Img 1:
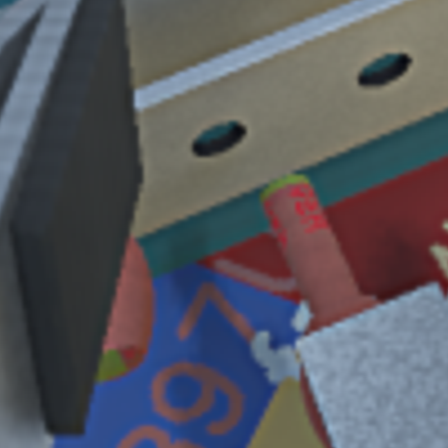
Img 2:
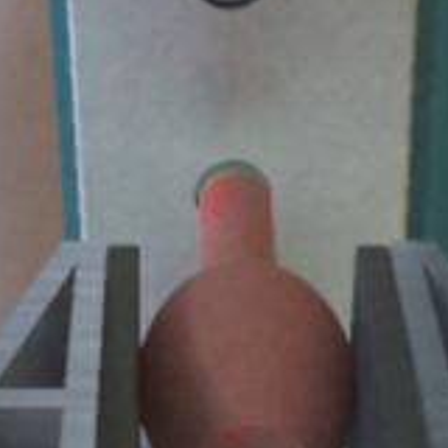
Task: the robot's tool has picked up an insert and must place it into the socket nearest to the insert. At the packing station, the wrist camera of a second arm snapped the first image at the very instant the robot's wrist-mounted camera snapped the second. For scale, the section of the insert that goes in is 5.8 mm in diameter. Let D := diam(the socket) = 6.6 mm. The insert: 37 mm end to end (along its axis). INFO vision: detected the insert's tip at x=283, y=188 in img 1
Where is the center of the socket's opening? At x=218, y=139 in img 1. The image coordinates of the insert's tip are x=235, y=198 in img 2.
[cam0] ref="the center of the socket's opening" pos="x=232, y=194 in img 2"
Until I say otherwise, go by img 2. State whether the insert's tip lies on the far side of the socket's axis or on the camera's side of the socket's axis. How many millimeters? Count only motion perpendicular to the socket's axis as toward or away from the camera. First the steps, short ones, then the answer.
Img 2: tip at x=235, y=198, socket at x=232, y=194
Img 1: tip at x=283, y=188, socket at x=218, y=139
Let g be the gap along the axis, d the offset away from img 2's camera, and s the offset to the right in img 2
s ≈ 0.1 mm
In img 2 it looks 0.4 mm out along the axis: 0.48 g + 0.88 d = 0.4
In img 1 it looks 7.9 mm out along the axis: 0.88 g + 0.48 s = 7.9
Solving: g = 8.9 mm, d = -4.4 mm
So: 4.4 mm to the camera's side
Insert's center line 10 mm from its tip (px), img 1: x=317, y=264
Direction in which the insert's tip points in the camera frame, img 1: [-0.41, -0.80, 0.44]
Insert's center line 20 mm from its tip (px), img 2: x=243, y=332
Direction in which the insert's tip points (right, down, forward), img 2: [0.00, -0.55, 0.83]
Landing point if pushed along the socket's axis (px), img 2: x=231, y=148
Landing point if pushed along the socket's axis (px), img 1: x=254, y=124
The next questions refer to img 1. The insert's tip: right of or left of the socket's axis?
Right
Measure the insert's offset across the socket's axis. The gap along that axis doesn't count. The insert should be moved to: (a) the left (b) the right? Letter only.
a
